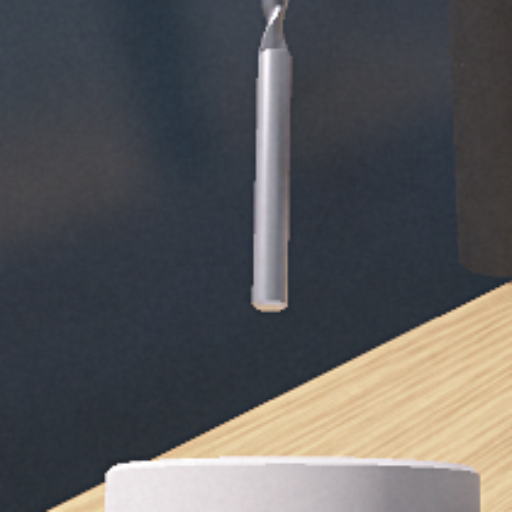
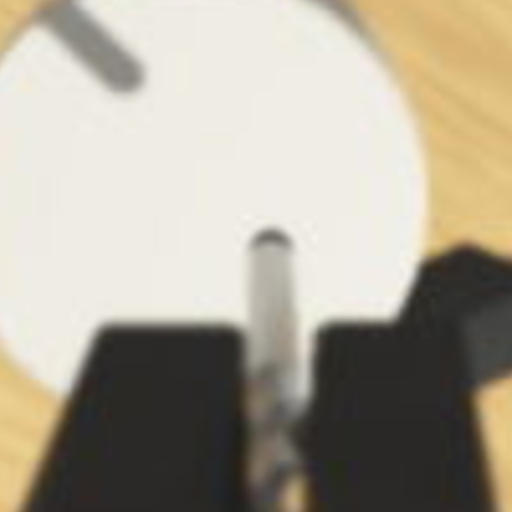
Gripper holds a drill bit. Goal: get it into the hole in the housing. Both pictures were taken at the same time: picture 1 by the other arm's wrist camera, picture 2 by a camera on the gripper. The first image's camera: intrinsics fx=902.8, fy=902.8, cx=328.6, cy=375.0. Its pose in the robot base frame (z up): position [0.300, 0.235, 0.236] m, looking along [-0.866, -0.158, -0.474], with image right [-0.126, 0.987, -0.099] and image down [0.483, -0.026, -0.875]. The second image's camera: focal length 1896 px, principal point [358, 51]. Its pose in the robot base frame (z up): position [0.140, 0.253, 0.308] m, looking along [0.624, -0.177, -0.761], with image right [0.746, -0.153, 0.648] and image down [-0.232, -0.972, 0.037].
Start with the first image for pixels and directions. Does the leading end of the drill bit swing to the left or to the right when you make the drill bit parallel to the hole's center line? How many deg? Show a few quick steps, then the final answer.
Leading end at [269, 308]
30 mm back along its center line: [275, 35]
If it were straight, that would be at [272, 36]
The difference has a component of 2.5 px to the right
At about 9.32 px/mm, that's 2.5 / 9.32 = 0.3 mm
Its tail end leans asin(0.3 / 30) = 1° that way, so its leading end points to the left
Answer: Right, 1°
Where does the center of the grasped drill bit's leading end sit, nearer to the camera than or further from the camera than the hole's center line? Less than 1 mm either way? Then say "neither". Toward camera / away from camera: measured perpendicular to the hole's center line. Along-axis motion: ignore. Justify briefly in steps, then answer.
The first image: leading end at [269, 308], hole at [233, 466]
The second image: leading end at [271, 263], hole at [271, 250]
Let g be the gap along the axis, d the offset away from the first image's camera, and s the offset to the right in the first image
s ≈ 3.4 mm
In the first image it looks 16.2 mm out along the axis: 1.0 g - 0.06 d = 16.2
In the second image it looks 0.0 mm across the axis (right is positive): -0.92 d - 0.38 s = 0.0
Solving: g = 16.1 mm, d = -1.4 mm
Answer: Nearer
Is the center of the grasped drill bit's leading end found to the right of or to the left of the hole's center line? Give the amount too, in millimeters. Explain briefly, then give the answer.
Leading end at [269, 308], hole at [233, 466]
Gap along the axis ≈ 16.1 mm
Pushed straight in, it lands at [268, 466]
Its miss has a component of 34.1 px to the right
Scale that way ≈ 10.05 px/mm
Offset = 34.1 / 10.05 = 3.4 mm
Answer: Right, 3.4 mm
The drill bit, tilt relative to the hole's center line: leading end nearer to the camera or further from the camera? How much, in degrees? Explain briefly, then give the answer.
Leading end at [269, 308]
30 mm back along its center line: [275, 35]
If it were straight, that would be at [272, 36]
The difference has a component of 0.5 px nearer to the camera
At about 4.94 px/mm, that's 0.5 / 4.94 = 0.1 mm
Its tail end leans asin(0.1 / 30) = 0° that way
Answer: 0°
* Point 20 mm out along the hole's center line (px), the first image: [237, 273]
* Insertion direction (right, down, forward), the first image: [0.00, 0.99, -0.16]
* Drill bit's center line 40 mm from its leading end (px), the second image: [273, 473]
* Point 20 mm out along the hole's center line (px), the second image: [272, 328]
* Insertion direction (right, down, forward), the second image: [-0.05, -0.17, 0.98]
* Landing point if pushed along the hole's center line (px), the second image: [270, 207]
